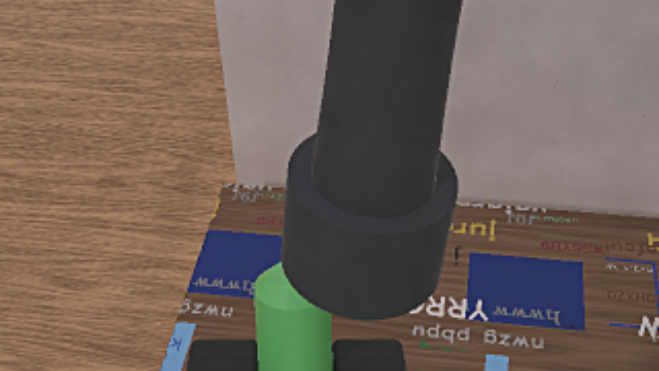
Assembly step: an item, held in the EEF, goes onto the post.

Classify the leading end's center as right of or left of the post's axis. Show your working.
Leading end at (360, 261), post at (291, 272)
Gap along the axis ≈ 5.0 mm
Pushed straight on, it lands at (360, 299)
Its miss has a component of 68.2 px right
Scale that way ≈ 8.89 px/mm
Offset = 68.2 / 8.89 = 7.7 mm
Answer: right
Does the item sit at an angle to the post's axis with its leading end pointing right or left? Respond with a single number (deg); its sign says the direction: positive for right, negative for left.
-5
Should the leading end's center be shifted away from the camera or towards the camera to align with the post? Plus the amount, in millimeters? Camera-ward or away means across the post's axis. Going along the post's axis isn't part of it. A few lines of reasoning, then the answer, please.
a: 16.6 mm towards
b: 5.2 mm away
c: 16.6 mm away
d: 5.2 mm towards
Leading end at (360, 261), post at (291, 272)
Gap along the axis ≈ 5.0 mm
Pushed straight on, it lands at (360, 299)
Its miss has a component of 27.3 px towards the camera
Scale that way ≈ 5.3 px/mm
Offset = 27.3 / 5.3 = 5.2 mm
Answer: b
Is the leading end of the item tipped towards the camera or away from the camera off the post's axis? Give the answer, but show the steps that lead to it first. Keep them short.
If it were straight, the item would be seen about 55° from end-on
It's seen about 46° from end-on
Its back end leans 55 - 46 = 9° towards the camera, so its leading end points away from the camera
Answer: away
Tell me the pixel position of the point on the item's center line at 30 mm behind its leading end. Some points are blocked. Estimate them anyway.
(394, 24)
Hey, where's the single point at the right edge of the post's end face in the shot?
(313, 272)
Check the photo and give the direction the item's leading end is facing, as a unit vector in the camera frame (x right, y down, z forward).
[-0.06, 0.78, 0.62]
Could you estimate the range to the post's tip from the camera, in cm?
11.9 cm
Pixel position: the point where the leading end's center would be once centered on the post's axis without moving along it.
(290, 236)
